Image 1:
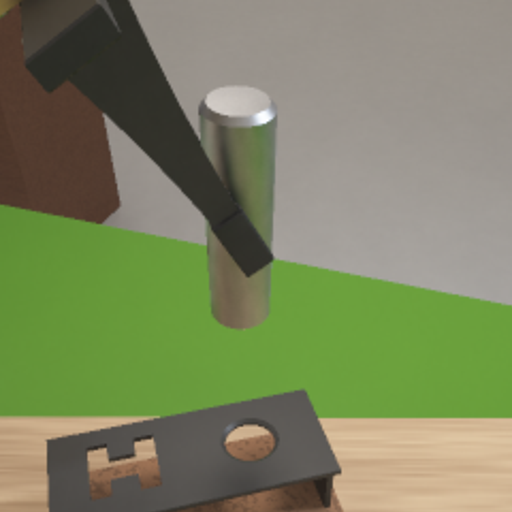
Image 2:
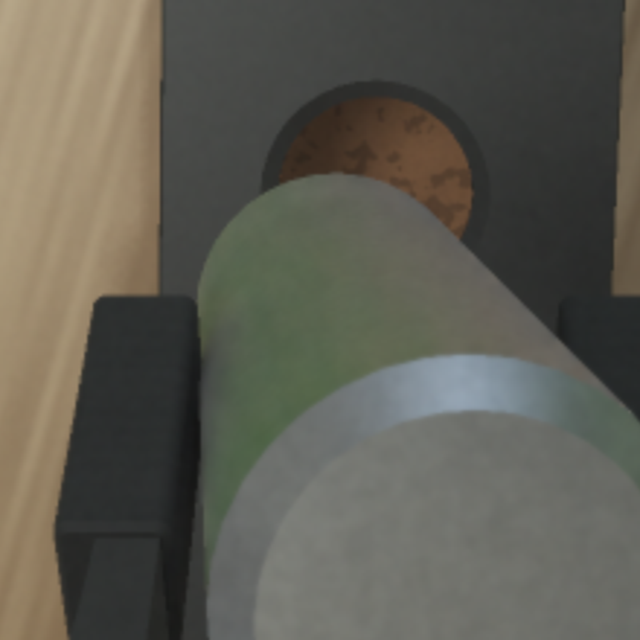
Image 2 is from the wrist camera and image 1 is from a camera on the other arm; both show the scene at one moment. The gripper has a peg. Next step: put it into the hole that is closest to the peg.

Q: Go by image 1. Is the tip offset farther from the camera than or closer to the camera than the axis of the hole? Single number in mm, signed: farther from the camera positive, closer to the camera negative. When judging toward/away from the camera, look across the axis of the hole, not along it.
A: 3.2
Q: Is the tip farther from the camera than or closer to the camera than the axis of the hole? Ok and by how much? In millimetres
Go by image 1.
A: farther, 3.2 mm
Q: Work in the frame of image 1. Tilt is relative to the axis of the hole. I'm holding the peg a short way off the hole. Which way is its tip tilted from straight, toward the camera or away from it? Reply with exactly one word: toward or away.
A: away
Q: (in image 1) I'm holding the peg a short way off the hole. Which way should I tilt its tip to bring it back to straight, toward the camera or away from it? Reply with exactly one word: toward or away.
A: toward
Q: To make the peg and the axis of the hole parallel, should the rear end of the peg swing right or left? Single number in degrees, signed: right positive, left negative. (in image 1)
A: -2
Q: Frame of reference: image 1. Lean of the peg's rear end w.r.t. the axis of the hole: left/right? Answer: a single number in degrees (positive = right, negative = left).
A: 2
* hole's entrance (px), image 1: (249, 439)
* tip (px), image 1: (240, 312)
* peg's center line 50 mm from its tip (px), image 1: (239, 196)
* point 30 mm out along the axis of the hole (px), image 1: (247, 393)
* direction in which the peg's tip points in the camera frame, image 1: [-0.04, 0.63, 0.78]
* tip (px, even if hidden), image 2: (332, 306)
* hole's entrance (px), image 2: (375, 195)
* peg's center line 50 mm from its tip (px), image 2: (395, 450)
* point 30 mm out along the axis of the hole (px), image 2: (374, 230)
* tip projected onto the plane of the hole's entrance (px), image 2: (346, 201)
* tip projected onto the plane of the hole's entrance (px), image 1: (246, 434)
